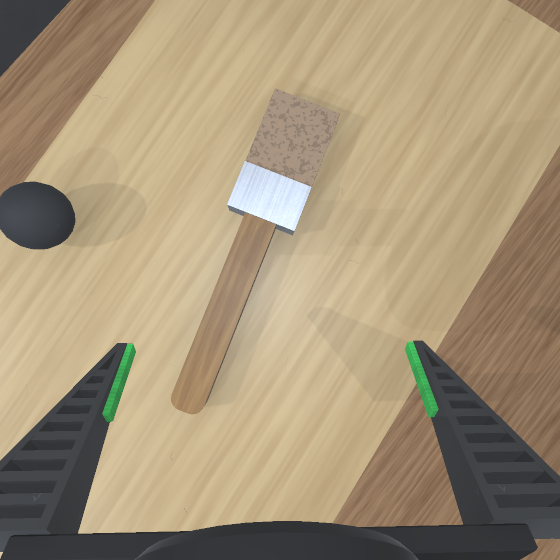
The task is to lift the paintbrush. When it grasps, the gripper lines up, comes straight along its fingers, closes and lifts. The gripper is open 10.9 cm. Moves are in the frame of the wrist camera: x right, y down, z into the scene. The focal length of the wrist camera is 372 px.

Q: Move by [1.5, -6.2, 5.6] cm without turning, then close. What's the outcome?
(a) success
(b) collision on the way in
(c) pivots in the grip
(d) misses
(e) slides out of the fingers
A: a

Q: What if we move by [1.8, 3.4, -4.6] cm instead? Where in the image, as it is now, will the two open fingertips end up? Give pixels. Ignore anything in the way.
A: [137, 500] and [525, 492]
